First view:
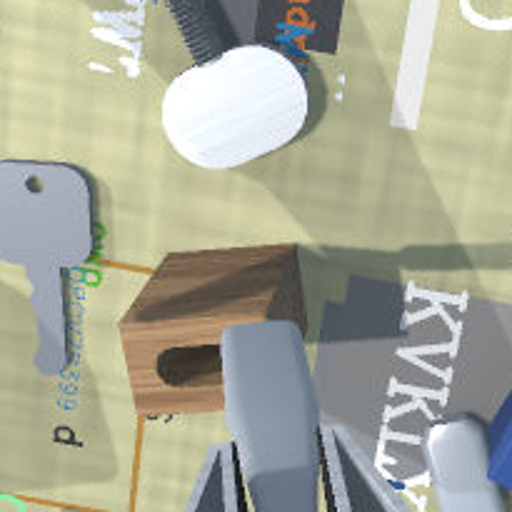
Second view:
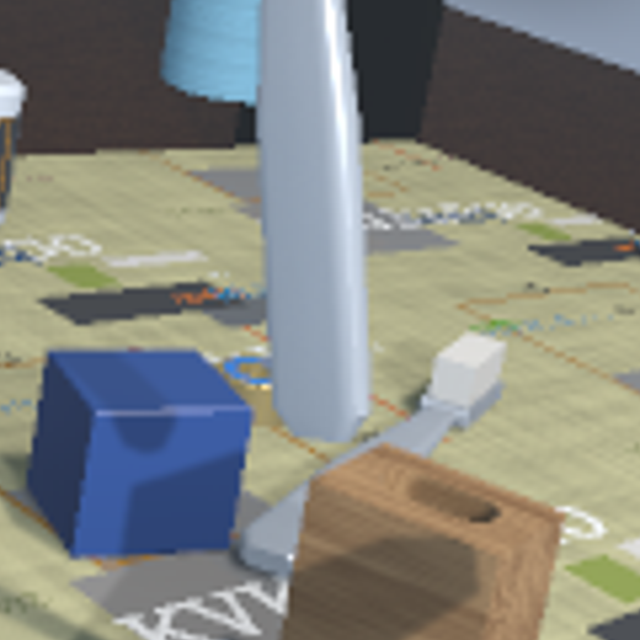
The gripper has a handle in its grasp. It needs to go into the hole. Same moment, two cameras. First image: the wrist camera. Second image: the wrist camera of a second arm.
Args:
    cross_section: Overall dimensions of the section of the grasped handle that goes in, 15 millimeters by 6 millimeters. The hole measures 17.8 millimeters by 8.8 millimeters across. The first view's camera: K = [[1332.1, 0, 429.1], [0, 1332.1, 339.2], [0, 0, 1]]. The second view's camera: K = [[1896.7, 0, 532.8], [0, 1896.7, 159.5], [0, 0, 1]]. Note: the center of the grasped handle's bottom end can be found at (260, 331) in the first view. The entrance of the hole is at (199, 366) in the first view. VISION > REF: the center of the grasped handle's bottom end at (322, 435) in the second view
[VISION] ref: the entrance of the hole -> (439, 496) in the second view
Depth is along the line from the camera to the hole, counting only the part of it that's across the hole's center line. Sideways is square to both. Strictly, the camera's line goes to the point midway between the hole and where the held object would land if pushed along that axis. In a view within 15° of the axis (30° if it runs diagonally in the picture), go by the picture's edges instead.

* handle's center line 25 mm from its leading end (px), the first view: (267, 376)
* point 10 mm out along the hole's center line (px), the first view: (188, 387)
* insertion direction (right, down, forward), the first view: [0.05, -0.40, 0.92]
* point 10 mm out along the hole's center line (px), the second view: (453, 428)
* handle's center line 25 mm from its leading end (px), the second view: (313, 253)
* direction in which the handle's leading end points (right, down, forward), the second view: [0.03, 0.99, 0.17]
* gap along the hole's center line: 6.1 mm
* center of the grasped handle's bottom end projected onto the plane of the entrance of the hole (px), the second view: (314, 477)
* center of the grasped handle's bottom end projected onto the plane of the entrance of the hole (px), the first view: (265, 318)

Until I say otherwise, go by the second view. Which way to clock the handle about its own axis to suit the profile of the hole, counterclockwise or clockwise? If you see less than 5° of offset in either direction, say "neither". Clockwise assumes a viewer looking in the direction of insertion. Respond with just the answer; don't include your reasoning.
neither

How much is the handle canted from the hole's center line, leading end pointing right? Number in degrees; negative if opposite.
13

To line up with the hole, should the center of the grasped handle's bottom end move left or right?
right

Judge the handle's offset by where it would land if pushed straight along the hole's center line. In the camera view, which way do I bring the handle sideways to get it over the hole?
To the right

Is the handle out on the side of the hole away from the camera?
No

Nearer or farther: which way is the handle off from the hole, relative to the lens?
Nearer

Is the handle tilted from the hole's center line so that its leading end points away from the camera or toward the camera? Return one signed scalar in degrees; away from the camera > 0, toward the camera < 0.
-3

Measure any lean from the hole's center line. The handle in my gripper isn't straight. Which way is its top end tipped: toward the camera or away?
Away from the camera.
